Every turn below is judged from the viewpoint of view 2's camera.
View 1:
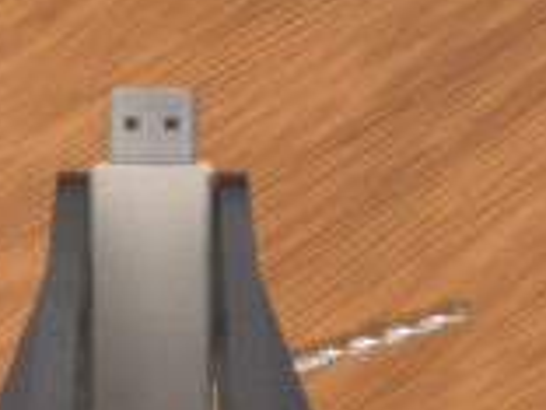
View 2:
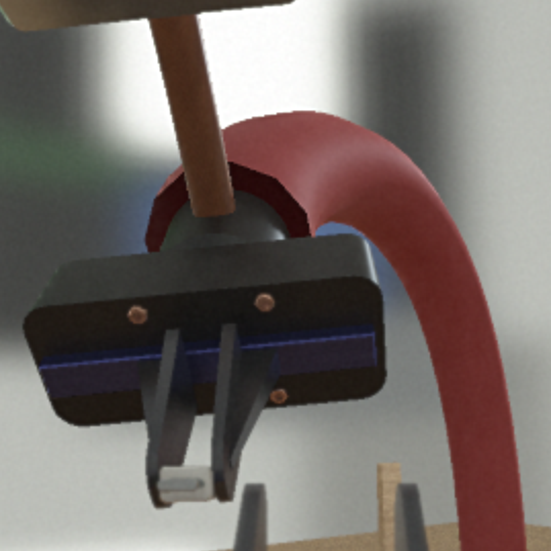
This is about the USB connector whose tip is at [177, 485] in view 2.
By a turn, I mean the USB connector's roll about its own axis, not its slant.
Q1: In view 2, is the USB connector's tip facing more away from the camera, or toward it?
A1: Toward
